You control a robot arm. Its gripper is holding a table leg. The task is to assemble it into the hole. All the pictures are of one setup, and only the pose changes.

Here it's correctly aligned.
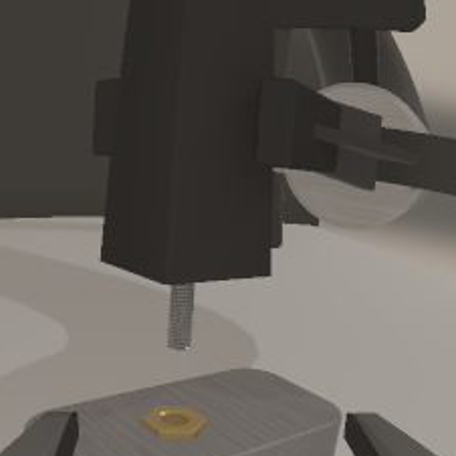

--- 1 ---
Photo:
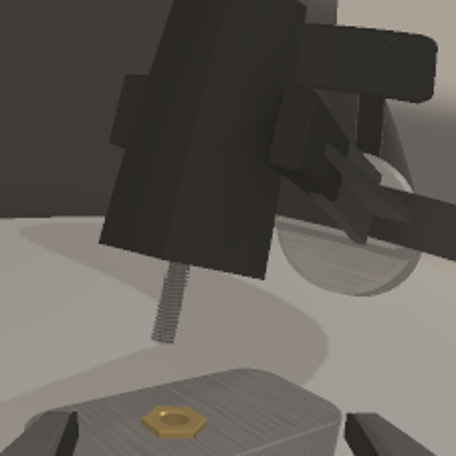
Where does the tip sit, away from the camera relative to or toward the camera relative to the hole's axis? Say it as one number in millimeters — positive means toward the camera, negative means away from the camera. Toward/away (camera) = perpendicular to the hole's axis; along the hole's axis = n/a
1.6

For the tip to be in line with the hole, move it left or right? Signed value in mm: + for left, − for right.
-4.1

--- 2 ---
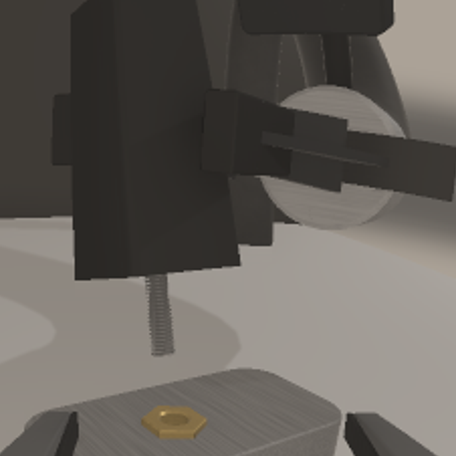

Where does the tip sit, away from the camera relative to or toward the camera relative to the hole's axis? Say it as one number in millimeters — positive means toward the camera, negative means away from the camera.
1.5

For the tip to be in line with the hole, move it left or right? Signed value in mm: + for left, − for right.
-3.6

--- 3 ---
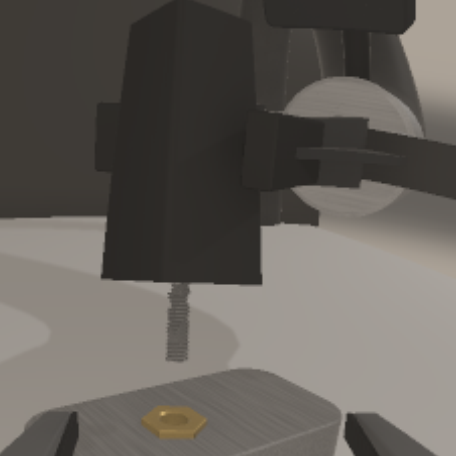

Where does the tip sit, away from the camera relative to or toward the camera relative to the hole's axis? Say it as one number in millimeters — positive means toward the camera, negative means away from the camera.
-3.2

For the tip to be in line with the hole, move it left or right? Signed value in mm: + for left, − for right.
-0.3

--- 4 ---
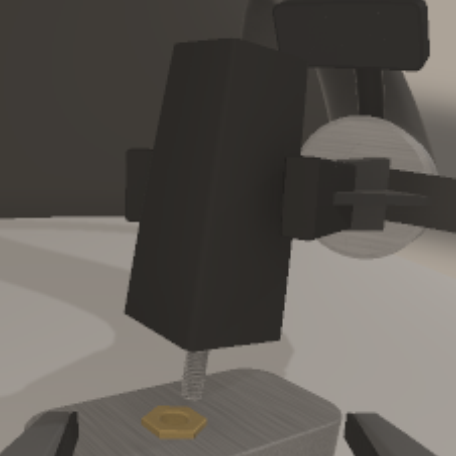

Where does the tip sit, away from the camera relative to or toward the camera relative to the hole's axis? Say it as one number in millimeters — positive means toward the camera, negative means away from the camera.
-7.7

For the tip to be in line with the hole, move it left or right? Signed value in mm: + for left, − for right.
3.9

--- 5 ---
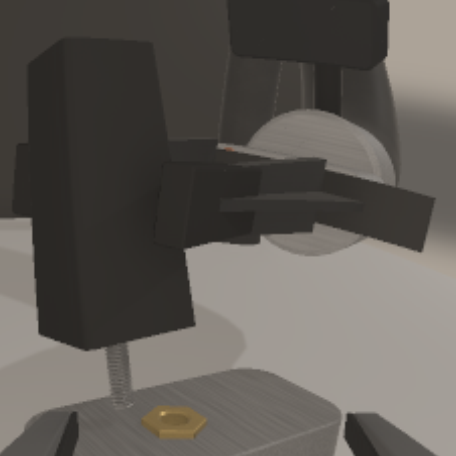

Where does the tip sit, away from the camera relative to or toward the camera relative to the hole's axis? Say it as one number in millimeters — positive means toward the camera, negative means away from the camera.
-1.4

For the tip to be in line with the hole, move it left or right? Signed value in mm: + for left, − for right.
-13.4

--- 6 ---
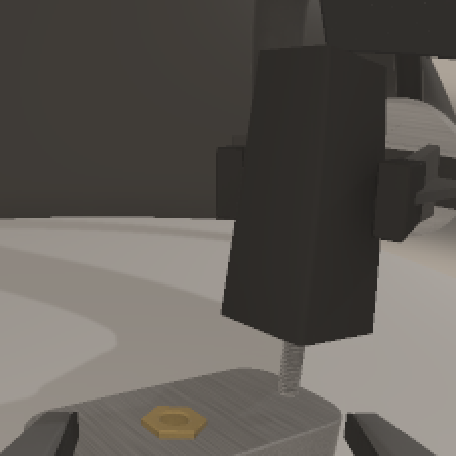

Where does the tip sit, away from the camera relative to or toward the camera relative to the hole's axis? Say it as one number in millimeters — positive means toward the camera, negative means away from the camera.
-13.7

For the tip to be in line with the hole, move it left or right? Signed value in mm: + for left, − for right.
29.1

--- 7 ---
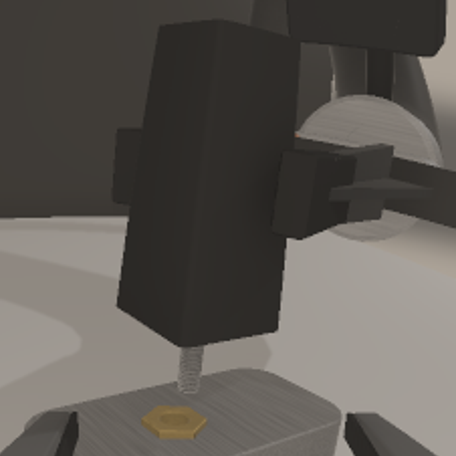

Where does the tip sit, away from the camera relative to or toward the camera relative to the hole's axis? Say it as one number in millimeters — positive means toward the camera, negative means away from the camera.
-5.0

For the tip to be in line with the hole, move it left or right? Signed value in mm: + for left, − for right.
2.9
